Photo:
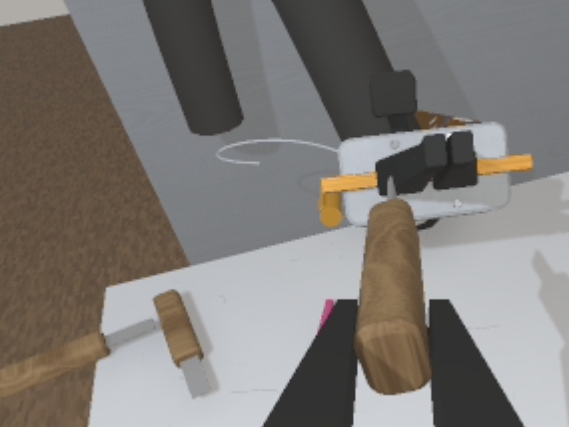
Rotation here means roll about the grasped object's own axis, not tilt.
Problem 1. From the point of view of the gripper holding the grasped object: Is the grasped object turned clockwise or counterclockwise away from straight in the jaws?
Counterclockwise
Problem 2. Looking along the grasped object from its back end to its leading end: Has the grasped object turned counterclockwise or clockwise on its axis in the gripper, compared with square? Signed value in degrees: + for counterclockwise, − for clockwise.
15
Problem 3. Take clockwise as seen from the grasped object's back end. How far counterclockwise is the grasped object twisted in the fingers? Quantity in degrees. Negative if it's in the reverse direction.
15
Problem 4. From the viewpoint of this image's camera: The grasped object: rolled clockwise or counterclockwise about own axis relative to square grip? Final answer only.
Counterclockwise
